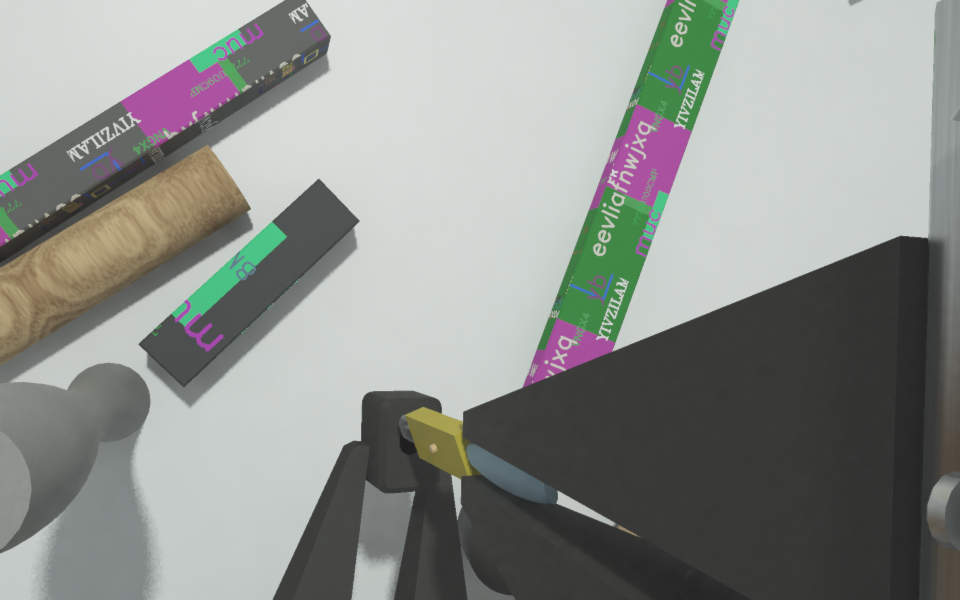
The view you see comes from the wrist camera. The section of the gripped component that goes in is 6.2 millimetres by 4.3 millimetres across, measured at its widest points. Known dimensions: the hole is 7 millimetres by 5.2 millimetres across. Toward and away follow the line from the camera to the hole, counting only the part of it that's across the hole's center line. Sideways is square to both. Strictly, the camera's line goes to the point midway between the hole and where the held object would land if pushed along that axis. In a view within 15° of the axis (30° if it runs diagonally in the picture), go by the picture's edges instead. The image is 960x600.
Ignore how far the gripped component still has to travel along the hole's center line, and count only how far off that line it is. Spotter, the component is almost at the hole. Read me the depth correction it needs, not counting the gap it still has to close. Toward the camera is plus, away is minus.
-4 mm
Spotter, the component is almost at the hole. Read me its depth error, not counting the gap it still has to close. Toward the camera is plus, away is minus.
+4 mm
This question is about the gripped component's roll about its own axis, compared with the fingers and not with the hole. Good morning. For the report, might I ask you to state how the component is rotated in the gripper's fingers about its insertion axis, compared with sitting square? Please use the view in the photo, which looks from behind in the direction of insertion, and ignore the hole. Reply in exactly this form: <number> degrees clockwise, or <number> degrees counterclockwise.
21 degrees counterclockwise
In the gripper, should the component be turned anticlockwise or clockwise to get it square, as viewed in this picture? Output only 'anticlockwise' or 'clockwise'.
clockwise
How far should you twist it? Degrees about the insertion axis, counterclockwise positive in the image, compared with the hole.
-21
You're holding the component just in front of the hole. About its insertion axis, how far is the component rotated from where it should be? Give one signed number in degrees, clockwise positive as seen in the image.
-21°
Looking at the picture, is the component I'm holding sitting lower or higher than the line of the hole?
higher
